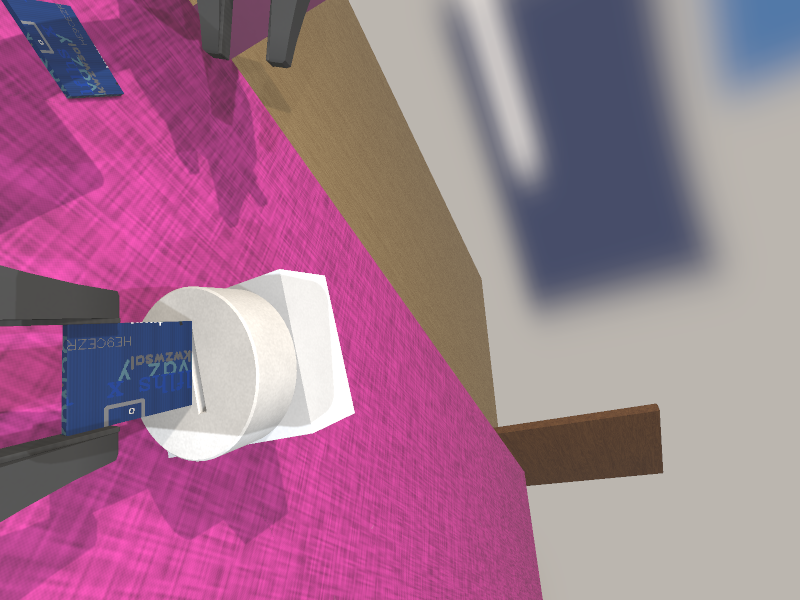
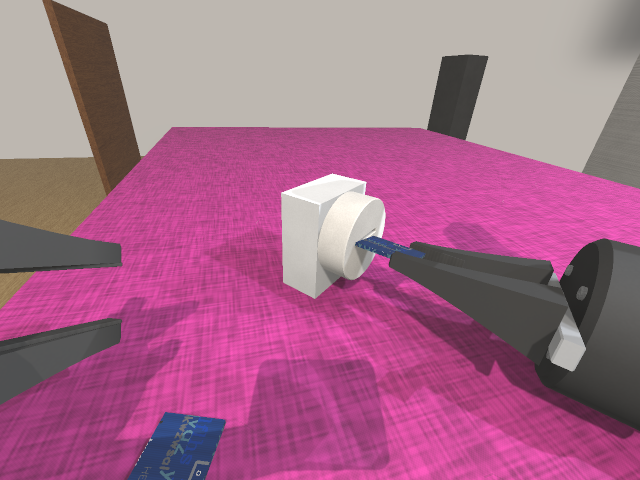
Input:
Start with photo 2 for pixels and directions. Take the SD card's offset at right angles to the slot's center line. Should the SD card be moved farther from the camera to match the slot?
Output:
Yes

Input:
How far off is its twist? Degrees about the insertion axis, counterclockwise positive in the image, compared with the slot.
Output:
-14

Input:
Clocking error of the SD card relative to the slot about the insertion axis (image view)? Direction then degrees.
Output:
CW 14 deg

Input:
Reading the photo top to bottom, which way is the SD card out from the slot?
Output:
Toward the bottom
